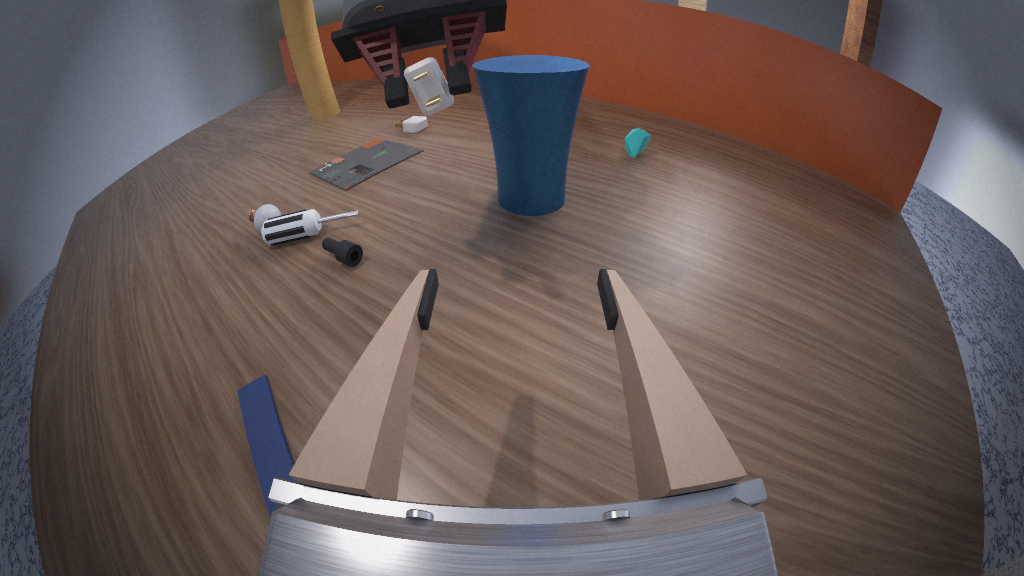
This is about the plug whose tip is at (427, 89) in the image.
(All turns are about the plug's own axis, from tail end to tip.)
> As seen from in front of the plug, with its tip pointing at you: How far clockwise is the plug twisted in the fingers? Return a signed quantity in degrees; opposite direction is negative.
-15
